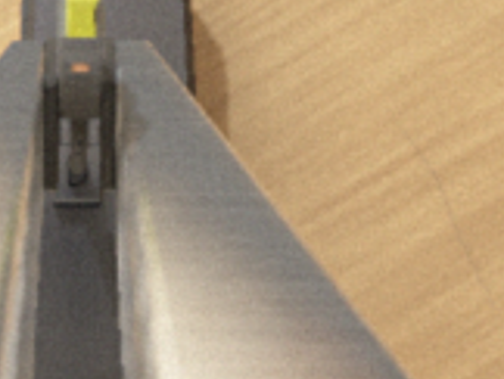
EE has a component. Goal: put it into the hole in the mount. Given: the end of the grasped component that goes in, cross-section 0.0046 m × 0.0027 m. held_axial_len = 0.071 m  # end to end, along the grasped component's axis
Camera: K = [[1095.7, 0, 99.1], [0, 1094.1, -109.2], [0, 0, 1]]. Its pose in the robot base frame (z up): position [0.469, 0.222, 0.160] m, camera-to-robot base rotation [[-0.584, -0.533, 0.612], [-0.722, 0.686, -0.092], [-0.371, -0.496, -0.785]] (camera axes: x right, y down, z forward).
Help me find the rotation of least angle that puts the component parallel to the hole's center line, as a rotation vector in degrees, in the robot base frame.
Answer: [0, 0, 0]

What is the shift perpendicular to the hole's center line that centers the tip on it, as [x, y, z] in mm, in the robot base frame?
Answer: [0.0, 0.0, 0.0]

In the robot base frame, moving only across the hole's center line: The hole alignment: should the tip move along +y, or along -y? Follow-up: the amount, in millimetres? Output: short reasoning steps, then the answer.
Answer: Move right ≈ 0.0 mm, along [-0.58, -0.72, -0.39]
Move to the far side ≈ 0.0 mm, along [0.78, -0.63, 0.00]
y: 0.0 × -0.72 + 0.0 × -0.63 = 0.0 mm
Answer: 0.0 mm

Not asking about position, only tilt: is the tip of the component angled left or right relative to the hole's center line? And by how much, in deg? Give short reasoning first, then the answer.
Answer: Tip at (77, 171)
50 mm back along its center line: (80, 48)
If it were straight, that would be at (79, 48)
The difference has a component of 1.3 px right
At about 7.72 px/mm, that's 1.3 / 7.72 = 0.2 mm
Its tail end leans asin(0.2 / 50) = 0° that way
Answer: 0 degrees

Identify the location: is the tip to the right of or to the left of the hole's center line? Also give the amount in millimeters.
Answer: 0.0 mm

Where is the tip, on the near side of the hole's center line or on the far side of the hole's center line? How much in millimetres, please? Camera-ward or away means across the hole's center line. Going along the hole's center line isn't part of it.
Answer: 0.0 mm

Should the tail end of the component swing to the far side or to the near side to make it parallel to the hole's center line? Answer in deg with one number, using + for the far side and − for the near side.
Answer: 0
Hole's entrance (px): (77, 171)
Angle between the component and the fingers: 49 degrees
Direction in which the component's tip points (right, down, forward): [-0.02, 0.53, 0.84]
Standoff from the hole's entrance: 0.2 mm
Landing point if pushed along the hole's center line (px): (77, 171)
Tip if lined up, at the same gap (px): (77, 171)
